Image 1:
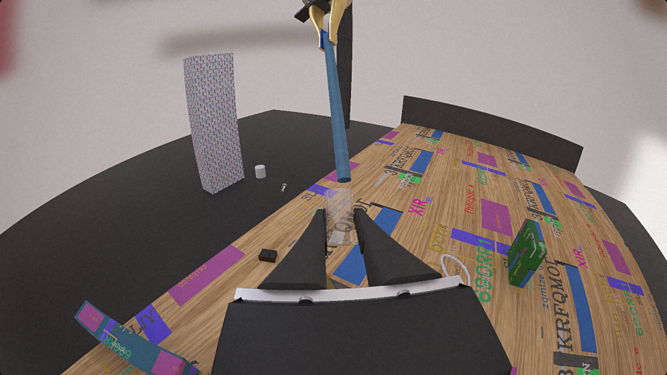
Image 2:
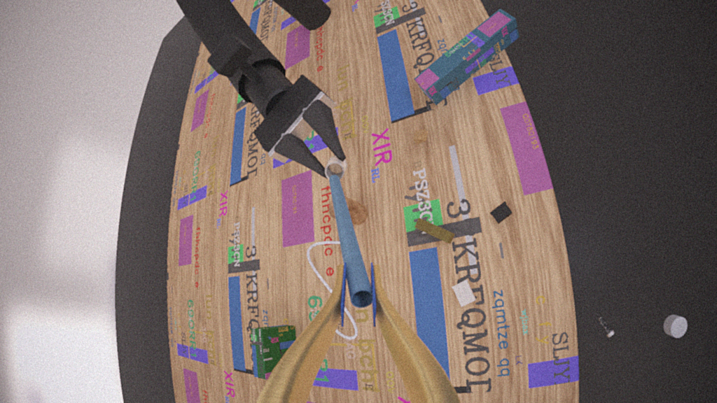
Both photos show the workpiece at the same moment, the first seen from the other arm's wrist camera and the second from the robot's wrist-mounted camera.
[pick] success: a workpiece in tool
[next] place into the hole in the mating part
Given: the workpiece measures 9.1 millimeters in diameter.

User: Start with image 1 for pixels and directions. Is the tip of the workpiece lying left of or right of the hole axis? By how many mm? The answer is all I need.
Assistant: Right, 3.8 mm
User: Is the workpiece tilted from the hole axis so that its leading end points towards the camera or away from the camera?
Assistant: Towards
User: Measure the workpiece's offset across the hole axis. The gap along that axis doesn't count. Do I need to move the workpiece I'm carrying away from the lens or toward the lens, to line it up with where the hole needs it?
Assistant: I need to move it toward the lens.
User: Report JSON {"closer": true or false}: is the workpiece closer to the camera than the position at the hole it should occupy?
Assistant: {"closer": false}
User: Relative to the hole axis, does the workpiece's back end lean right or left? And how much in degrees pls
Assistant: Left, 3°
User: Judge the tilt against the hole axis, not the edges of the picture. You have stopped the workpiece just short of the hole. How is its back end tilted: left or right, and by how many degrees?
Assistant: Left, 3°
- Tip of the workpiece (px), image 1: (344, 180)
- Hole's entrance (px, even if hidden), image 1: (338, 190)
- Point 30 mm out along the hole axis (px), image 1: (336, 145)
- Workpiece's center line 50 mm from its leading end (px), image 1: (337, 118)
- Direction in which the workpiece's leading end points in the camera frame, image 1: [0.08, 0.93, -0.36]
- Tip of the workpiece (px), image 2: (334, 179)
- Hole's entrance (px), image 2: (334, 171)
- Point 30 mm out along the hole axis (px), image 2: (331, 178)
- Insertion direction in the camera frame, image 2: [0.00, -0.28, 0.96]
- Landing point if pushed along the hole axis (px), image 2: (334, 178)
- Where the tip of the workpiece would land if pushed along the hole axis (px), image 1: (344, 192)
